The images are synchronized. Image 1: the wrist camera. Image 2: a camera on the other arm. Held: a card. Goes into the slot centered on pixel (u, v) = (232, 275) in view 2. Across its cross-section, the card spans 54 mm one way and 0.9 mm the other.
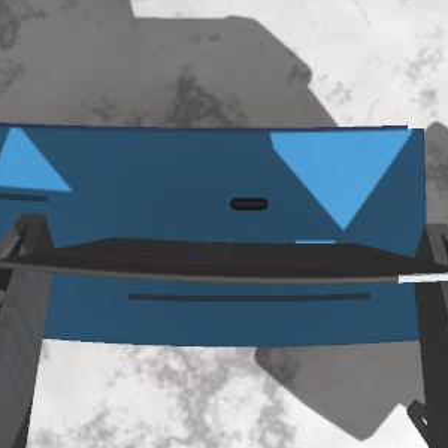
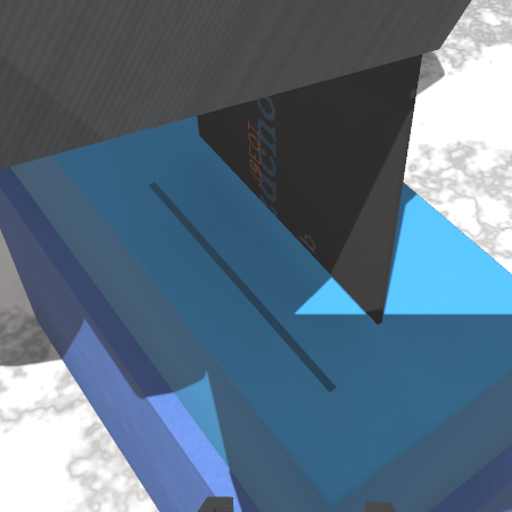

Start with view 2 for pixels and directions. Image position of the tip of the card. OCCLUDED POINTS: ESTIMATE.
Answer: [281, 219]
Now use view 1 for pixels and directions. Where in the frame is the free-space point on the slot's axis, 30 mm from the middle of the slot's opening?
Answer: [251, 317]
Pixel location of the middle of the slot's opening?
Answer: [248, 298]
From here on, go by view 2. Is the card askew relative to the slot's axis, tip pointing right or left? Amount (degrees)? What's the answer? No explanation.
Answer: 0.0 degrees
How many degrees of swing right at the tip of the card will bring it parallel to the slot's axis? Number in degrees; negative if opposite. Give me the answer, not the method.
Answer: 0.0
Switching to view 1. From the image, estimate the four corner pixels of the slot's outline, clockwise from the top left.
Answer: [131, 293], [365, 293], [365, 299], [131, 299]
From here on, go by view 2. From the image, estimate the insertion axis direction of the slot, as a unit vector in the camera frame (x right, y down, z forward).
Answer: [0.01, 0.67, 0.74]
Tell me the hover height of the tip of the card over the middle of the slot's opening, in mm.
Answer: 3 mm
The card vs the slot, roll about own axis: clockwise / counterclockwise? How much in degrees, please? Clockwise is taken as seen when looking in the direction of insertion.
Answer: clockwise, 1.3 degrees
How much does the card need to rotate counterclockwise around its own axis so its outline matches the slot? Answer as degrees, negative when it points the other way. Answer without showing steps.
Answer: 1.3
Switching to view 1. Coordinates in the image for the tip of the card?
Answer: [234, 244]
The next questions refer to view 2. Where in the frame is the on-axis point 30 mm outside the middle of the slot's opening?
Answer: [221, 147]
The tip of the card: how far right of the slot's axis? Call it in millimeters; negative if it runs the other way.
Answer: 9
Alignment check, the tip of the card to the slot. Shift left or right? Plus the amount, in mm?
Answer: left, 9 mm
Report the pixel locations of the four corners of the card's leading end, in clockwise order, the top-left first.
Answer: [202, 139], [206, 138], [376, 317], [371, 319]
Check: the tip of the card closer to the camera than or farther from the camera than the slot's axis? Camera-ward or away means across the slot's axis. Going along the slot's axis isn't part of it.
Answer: farther
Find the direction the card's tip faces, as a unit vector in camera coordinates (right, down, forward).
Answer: [0.01, 0.67, 0.74]
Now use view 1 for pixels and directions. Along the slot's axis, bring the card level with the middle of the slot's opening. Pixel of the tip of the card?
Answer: [234, 243]
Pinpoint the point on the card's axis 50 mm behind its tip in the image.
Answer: [234, 258]
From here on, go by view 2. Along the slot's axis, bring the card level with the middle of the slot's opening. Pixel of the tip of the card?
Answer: [281, 229]
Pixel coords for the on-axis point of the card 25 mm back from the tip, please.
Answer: [280, 112]
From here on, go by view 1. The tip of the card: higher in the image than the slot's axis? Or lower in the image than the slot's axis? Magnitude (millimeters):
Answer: higher, 13 mm
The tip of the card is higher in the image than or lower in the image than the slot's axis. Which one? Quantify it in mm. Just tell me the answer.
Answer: higher, 13 mm
